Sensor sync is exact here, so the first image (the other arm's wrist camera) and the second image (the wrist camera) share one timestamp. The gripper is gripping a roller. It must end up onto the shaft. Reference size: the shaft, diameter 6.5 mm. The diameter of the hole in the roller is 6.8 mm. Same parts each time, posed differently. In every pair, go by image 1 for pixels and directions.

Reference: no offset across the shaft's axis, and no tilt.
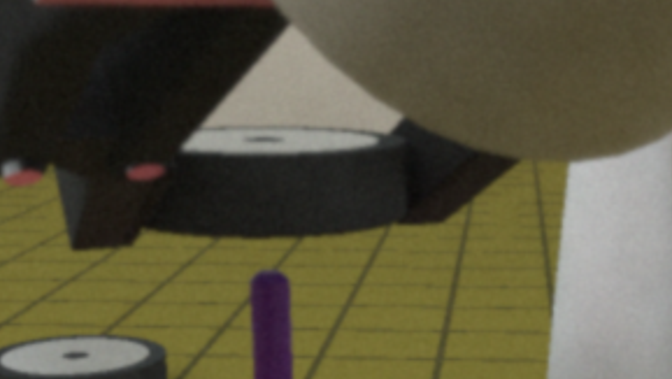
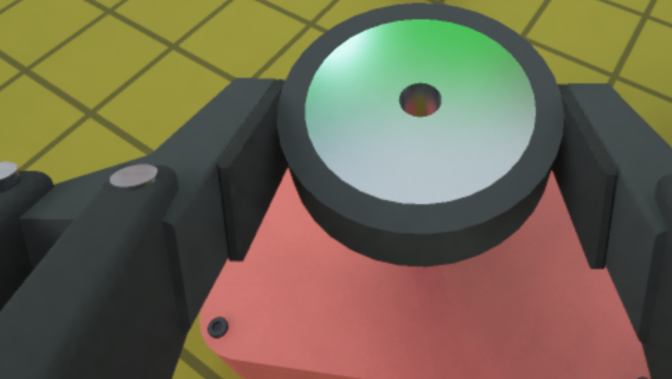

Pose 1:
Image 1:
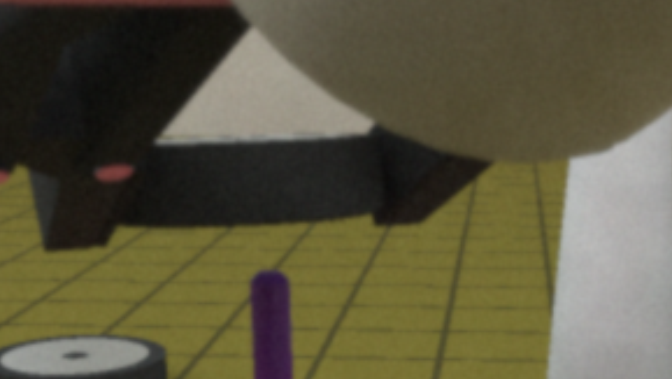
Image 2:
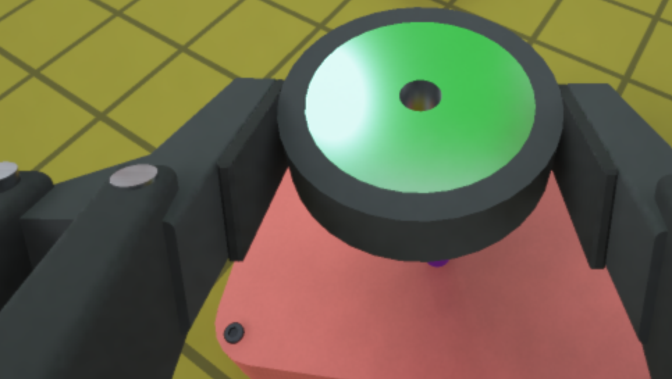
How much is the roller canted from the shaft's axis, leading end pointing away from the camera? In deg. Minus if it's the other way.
-4
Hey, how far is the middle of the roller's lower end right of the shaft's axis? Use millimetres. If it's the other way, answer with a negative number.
-4
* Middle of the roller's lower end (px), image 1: x=243, y=215

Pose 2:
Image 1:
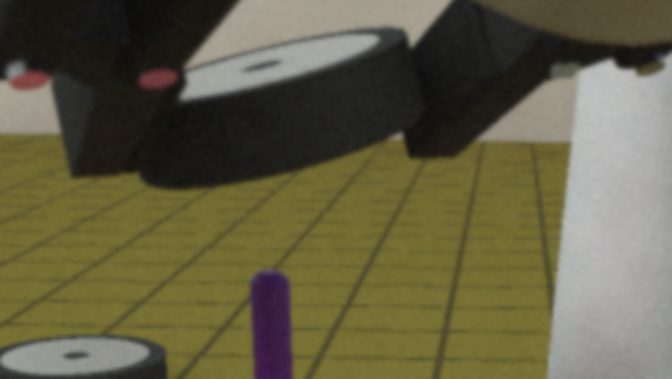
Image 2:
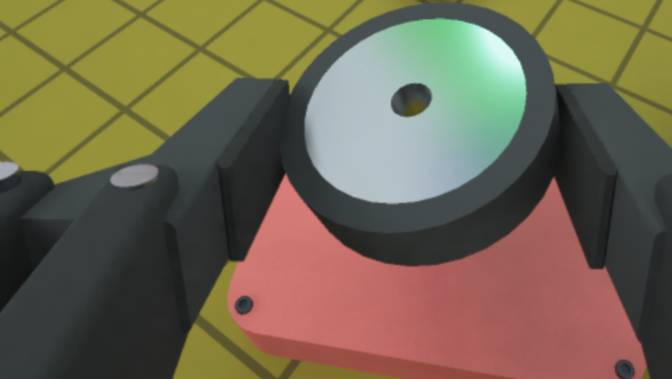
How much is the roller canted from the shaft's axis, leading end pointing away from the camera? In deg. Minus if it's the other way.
5
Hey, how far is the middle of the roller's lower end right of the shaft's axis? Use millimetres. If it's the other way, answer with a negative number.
3
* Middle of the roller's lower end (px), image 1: x=284, y=144

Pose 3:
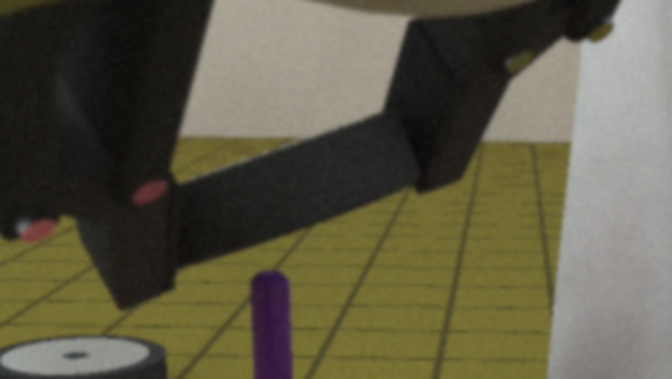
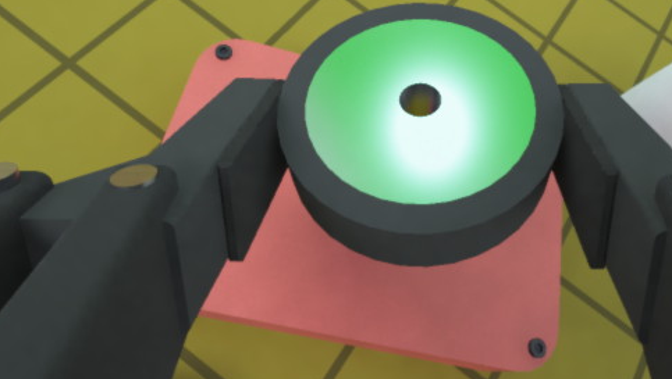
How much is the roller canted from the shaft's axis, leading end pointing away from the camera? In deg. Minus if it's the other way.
-6
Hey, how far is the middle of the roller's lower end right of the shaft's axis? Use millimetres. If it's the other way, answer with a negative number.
4
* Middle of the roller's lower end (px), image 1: x=292, y=224
